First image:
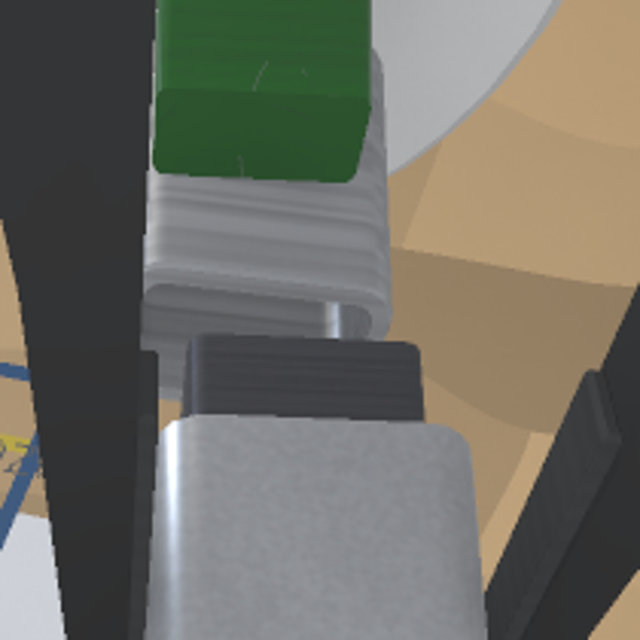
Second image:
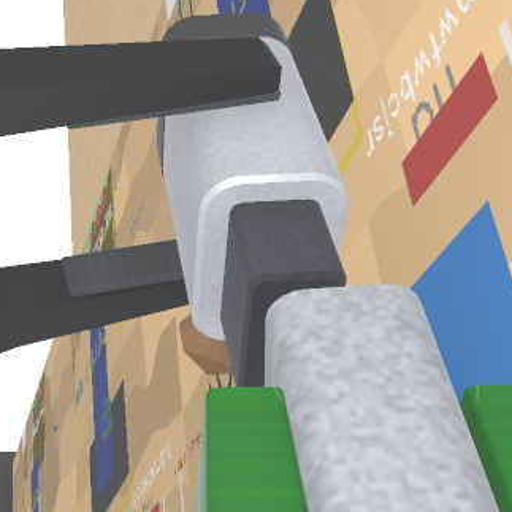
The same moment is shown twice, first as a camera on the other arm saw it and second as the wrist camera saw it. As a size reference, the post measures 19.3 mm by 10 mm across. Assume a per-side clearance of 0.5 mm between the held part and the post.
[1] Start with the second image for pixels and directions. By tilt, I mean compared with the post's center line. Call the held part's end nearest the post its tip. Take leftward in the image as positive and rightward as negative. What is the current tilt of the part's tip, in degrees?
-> -3°
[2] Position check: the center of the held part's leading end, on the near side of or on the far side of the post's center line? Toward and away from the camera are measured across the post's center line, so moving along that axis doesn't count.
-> Near side
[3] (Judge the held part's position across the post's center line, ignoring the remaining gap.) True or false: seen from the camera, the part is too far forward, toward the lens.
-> True
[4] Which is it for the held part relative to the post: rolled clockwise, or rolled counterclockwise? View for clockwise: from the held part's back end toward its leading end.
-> Counterclockwise
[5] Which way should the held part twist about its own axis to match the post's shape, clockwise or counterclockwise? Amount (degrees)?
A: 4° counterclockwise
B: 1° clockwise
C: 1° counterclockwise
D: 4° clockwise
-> D
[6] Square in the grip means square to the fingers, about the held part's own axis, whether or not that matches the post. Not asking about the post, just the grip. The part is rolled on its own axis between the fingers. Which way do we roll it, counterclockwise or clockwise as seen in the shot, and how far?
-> Clockwise, 5°
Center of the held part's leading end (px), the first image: x=248, y=347
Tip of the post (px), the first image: x=295, y=389
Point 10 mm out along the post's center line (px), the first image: x=292, y=297
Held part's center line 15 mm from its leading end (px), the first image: x=248, y=213
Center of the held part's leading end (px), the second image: x=337, y=369
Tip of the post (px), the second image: x=289, y=337
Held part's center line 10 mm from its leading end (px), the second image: x=362, y=459
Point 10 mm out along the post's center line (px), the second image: x=312, y=417
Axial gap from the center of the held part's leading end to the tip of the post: 7 mm
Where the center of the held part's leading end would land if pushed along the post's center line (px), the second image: x=319, y=313
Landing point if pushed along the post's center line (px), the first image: x=250, y=413
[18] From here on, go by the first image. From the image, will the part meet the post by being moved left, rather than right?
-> No
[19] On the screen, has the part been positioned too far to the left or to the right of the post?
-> It has been positioned too far to the left.
